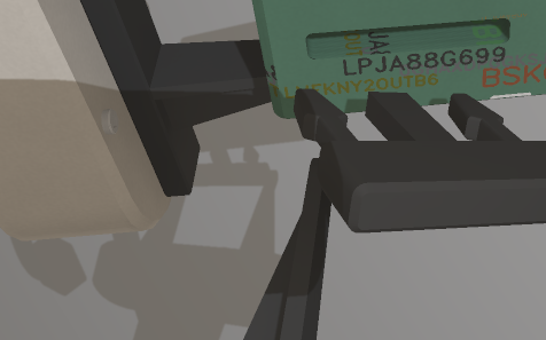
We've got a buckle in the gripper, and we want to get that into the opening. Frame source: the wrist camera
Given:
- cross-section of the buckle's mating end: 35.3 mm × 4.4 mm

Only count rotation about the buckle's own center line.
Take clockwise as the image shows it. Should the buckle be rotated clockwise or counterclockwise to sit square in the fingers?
Counterclockwise
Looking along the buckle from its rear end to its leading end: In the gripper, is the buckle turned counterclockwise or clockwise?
Clockwise
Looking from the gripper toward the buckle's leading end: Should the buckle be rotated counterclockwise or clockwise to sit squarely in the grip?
Counterclockwise
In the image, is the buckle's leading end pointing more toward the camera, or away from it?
Away
